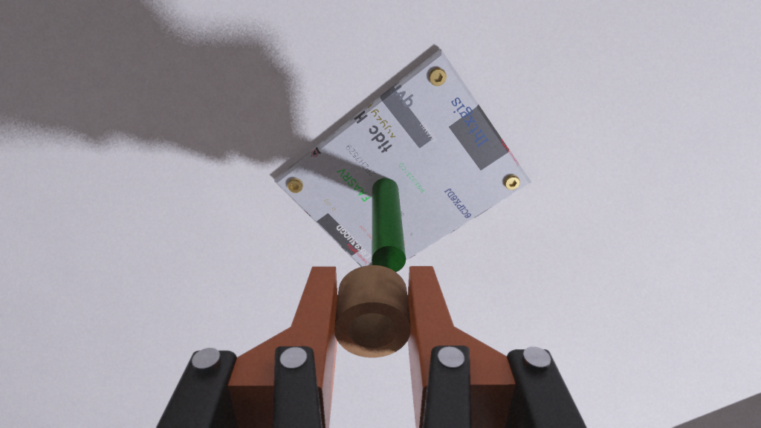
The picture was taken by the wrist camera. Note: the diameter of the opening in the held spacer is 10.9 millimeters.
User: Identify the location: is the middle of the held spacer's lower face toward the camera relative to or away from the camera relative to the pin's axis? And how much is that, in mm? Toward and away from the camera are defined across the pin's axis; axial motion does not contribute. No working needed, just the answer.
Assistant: 0.8 mm away
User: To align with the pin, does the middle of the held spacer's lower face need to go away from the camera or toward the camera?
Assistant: toward
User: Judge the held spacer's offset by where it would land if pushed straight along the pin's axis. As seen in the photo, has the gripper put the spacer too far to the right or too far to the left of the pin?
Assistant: It has put it too far to the left.
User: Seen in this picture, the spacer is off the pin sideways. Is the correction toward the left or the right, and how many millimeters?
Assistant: Toward the right, 4.5 mm
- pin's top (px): (388, 260)
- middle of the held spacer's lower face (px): (372, 291)
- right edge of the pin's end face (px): (406, 259)
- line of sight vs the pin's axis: 36.6°
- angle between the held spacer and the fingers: 0.0°
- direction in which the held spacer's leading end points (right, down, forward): [-0.01, -0.51, 0.86]
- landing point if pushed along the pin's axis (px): (372, 262)
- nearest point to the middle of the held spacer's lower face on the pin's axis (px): (390, 289)
